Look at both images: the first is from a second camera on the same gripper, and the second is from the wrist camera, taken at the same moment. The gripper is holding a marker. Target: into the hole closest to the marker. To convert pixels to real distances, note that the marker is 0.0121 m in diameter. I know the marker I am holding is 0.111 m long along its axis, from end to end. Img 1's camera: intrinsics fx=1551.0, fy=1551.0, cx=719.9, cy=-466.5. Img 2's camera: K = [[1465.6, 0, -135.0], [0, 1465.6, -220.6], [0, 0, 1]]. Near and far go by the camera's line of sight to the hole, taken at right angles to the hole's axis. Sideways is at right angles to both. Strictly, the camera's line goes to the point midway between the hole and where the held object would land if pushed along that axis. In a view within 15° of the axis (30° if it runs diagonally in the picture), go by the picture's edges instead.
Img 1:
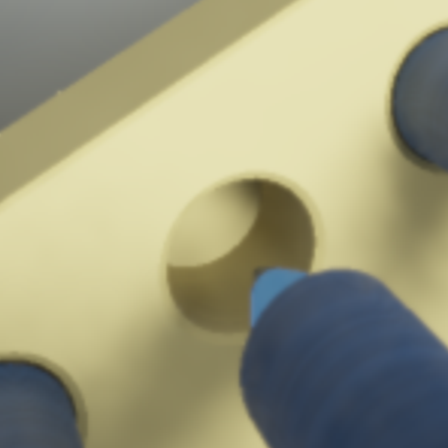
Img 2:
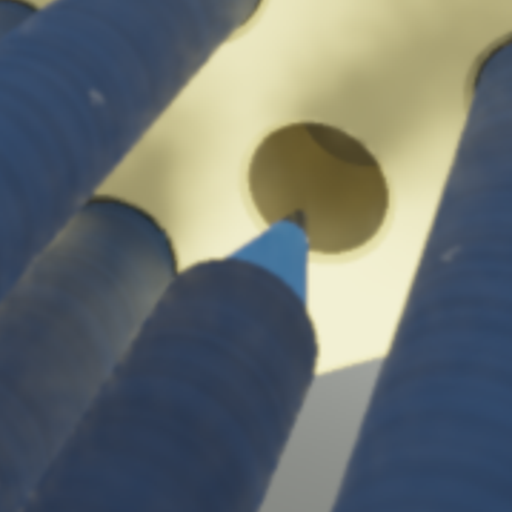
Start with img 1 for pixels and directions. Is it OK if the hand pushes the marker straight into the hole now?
Yes. It's lined up and straight, so guide it straight in.

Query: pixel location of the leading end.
x=259, y=273

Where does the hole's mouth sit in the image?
x=244, y=257

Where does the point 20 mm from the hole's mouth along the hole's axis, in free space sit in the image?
x=299, y=325

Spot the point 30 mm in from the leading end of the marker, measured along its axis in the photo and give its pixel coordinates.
x=354, y=395

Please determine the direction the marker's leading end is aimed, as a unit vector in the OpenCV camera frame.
[-0.47, 0.14, 0.87]

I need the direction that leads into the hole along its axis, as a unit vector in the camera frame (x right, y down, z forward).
[-0.47, 0.14, 0.87]

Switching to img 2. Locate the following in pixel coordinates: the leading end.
x=300, y=216

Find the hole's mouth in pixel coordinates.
x=315, y=191

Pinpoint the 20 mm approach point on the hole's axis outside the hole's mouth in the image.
x=263, y=287

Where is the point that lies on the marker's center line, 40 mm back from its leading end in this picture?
x=170, y=461

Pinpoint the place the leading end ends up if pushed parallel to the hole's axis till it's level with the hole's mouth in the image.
x=313, y=191

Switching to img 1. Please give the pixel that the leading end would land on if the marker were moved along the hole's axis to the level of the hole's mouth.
x=245, y=256
